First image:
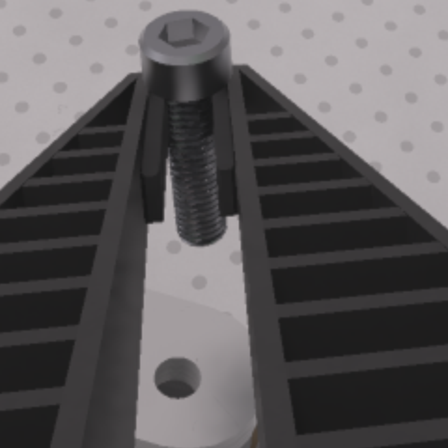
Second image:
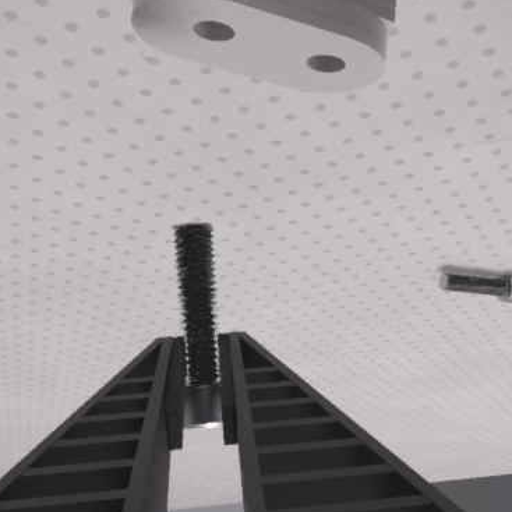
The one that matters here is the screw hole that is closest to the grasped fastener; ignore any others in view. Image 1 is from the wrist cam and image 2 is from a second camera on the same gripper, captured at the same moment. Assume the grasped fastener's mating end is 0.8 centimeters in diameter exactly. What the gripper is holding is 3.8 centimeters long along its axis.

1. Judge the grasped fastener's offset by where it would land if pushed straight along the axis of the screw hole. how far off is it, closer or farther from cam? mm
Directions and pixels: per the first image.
farther, 1 mm

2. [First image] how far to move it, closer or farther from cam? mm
closer, 1 mm

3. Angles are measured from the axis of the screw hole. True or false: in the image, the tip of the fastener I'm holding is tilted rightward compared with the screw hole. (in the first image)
True

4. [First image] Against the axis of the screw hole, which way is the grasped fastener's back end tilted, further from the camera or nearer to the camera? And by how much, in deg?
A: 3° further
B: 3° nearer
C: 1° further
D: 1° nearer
A
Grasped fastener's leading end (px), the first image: (202, 229)
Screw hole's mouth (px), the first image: (177, 377)
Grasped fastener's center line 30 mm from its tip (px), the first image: (188, 79)
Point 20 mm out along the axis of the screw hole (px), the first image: (188, 309)
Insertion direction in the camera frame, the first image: [-0.18, 0.77, 0.61]
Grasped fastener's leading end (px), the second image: (192, 225)
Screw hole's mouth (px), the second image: (213, 31)
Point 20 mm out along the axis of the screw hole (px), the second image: (203, 128)
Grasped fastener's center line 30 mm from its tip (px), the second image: (203, 381)
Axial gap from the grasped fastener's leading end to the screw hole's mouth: 3.9 cm
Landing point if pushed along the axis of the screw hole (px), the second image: (212, 34)
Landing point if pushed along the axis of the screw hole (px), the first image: (179, 371)
